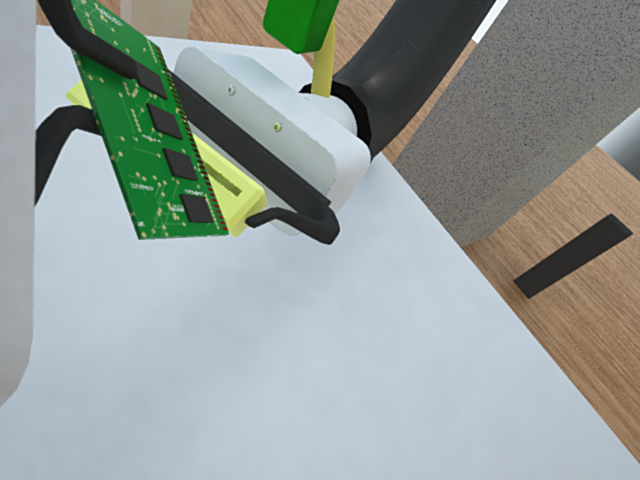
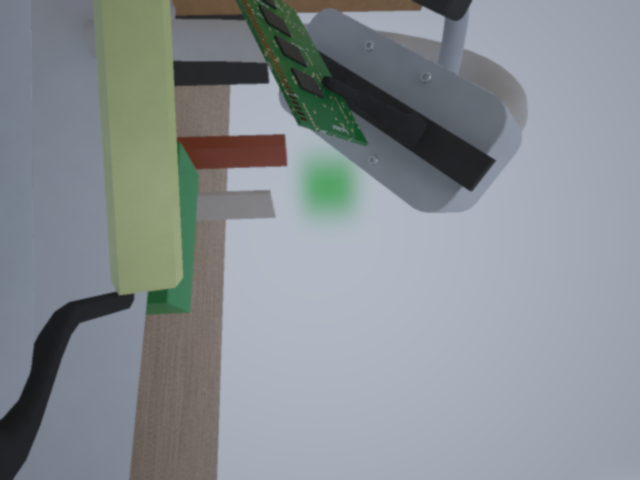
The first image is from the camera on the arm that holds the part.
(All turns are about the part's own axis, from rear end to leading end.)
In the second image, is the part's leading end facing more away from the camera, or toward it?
toward

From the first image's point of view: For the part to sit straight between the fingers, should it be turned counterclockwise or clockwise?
clockwise
